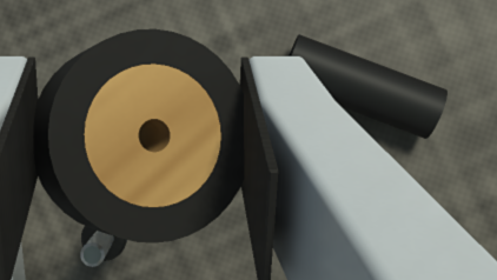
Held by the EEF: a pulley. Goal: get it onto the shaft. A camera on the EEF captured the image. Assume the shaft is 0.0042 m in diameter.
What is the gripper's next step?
Tilt the pulley's rear end 18° left, pivoting on its leading end. Move the pulley 6.1 mm left and 20.1 mm down in the image. Then slide it straight on.
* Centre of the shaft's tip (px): [92, 255]
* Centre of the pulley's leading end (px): [124, 138]
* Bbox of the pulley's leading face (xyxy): [29, 43, 212, 233]
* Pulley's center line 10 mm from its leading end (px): [142, 136]
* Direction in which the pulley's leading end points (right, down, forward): [-0.31, 0.04, 0.95]

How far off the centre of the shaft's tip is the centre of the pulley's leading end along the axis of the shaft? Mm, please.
Unclear when looking along the axis: roughly 3 to 19 mm. A side view would settle it.
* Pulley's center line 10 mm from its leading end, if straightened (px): [121, 136]
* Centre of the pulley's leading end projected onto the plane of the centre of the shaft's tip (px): [127, 140]
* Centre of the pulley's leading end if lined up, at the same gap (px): [84, 266]
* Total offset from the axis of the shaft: 21.0 mm
